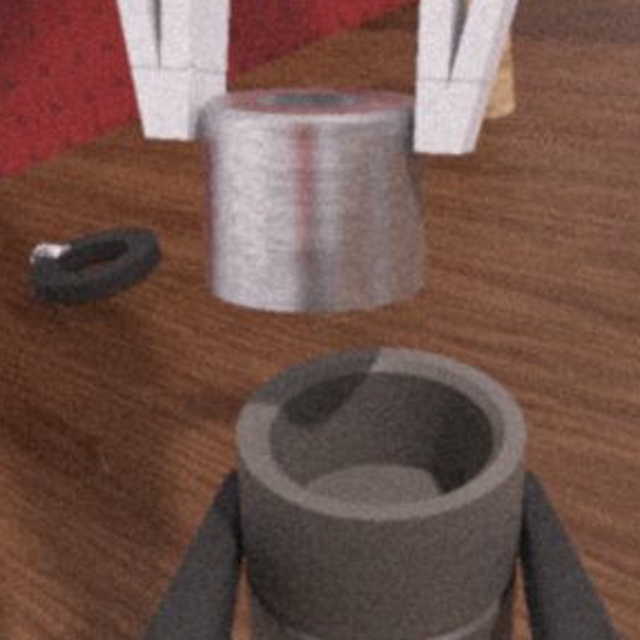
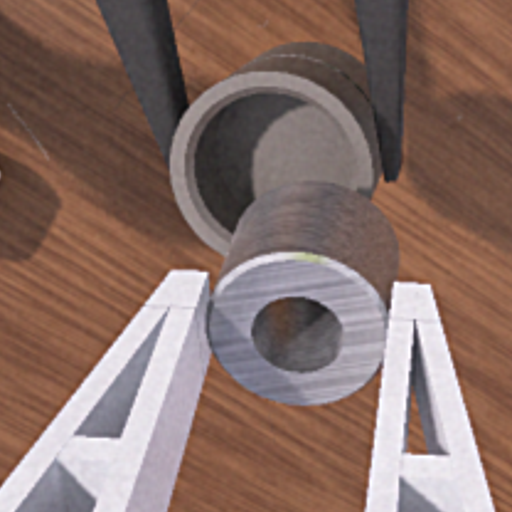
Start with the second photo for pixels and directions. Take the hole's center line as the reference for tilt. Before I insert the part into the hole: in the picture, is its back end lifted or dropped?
Dropped
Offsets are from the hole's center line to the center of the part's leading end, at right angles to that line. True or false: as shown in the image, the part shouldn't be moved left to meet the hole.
False
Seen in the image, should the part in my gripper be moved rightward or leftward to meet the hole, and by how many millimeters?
Leftward, 7.7 mm
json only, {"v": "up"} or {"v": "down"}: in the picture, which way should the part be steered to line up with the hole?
{"v": "up"}
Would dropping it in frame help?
No
